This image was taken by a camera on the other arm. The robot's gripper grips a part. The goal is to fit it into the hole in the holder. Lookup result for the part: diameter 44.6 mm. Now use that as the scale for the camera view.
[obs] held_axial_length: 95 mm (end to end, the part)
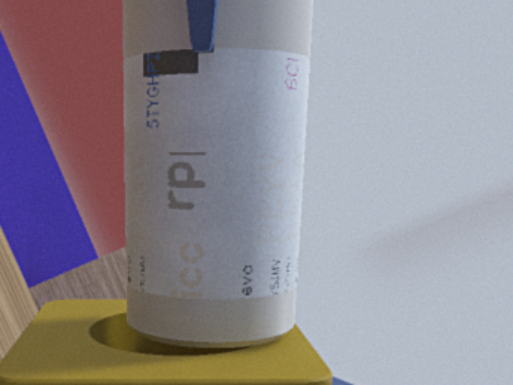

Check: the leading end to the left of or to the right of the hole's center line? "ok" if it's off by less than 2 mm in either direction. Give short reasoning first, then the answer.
Leading end at (209, 326), hole at (178, 328)
Gap along the axis ≈ 1.1 mm
Pushed straight in, it lands at (209, 330)
Its miss has a component of 31.3 px to the right
Scale that way ≈ 3.69 px/mm
Offset = 31.3 / 3.69 = 8.5 mm
=> Right
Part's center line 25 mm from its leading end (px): (211, 233)
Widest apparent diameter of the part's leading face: 151 px
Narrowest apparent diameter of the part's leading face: 38 px
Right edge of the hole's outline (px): (268, 330)
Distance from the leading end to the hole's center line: 8.5 mm
